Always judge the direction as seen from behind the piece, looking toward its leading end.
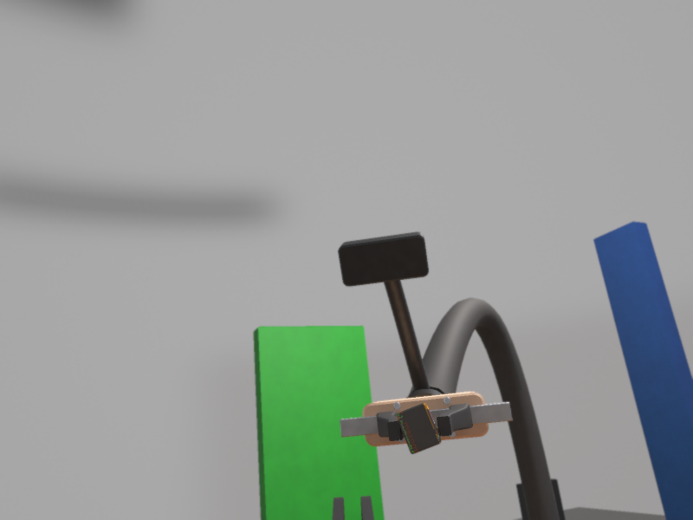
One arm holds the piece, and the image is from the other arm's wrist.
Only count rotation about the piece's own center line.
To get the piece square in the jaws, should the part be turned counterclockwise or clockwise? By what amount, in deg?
counterclockwise, 15 deg
